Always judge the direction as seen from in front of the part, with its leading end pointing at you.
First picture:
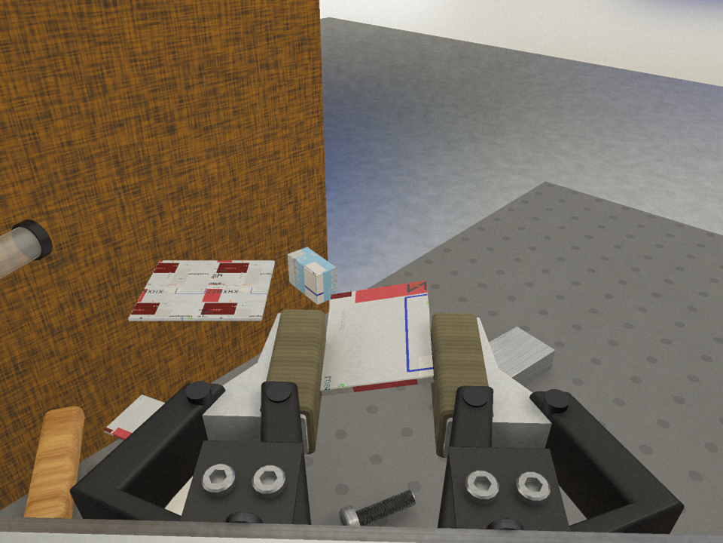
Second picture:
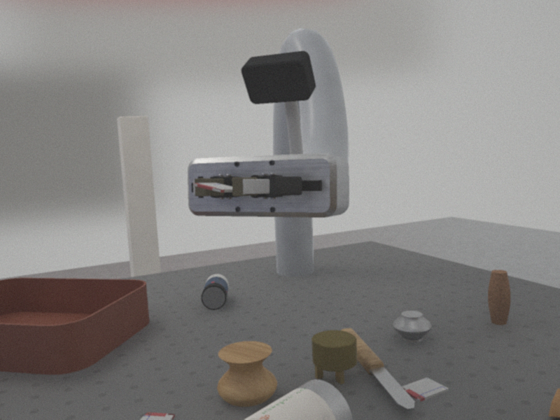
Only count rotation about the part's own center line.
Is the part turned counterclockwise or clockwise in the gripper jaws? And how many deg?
clockwise, 12°
